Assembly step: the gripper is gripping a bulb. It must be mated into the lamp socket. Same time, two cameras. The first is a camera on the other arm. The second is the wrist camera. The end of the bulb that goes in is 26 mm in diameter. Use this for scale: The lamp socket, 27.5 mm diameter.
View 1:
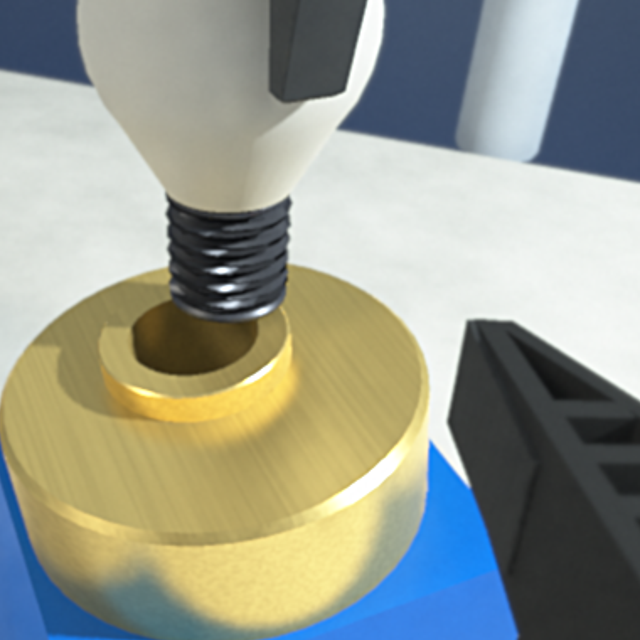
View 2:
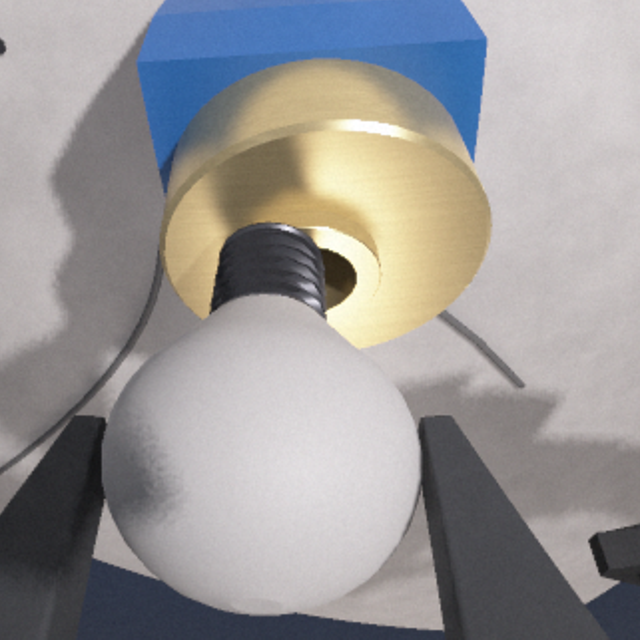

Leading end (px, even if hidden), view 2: [270, 260]

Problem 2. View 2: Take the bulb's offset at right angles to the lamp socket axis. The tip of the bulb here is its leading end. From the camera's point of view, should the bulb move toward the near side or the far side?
Toward the far side.

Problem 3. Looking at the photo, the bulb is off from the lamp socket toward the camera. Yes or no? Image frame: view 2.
Yes
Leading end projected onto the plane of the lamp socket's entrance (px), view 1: [228, 299]
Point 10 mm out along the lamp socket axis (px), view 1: [187, 294]
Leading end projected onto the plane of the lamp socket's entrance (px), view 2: [270, 255]

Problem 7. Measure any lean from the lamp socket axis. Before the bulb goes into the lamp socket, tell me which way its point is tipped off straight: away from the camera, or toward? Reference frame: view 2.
Away

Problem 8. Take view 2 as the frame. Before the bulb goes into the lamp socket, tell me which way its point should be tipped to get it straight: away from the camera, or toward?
Toward
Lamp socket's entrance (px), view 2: [303, 282]
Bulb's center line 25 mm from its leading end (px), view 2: [267, 334]
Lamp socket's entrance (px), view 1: [192, 333]
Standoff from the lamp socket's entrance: 1.6 mm

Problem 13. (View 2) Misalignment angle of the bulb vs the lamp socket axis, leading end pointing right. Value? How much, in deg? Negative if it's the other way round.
+2
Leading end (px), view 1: [228, 293]
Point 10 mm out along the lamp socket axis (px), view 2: [306, 312]

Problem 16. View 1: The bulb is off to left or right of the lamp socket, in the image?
Right

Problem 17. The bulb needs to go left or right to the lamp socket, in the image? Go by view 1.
Left
